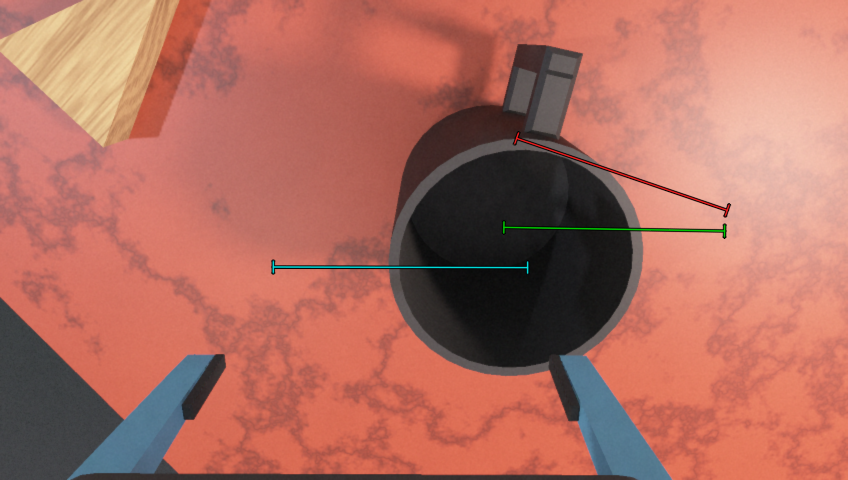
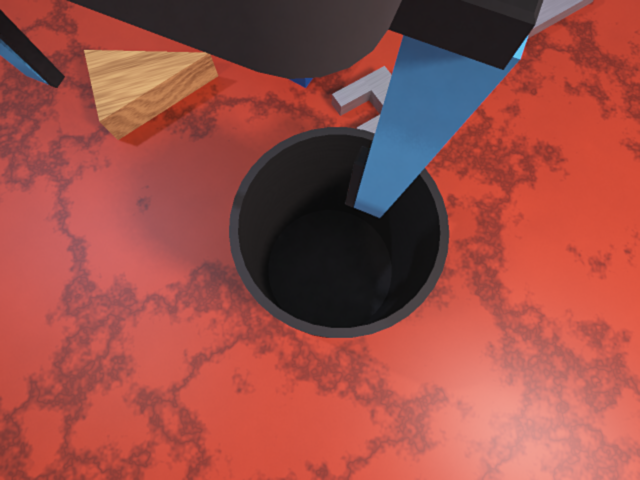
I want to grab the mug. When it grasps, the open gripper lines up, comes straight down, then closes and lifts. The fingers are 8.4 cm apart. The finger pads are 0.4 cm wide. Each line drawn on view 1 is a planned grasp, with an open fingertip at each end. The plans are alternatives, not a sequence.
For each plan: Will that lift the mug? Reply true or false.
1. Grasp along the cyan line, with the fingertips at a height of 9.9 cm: false
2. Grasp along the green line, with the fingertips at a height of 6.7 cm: true
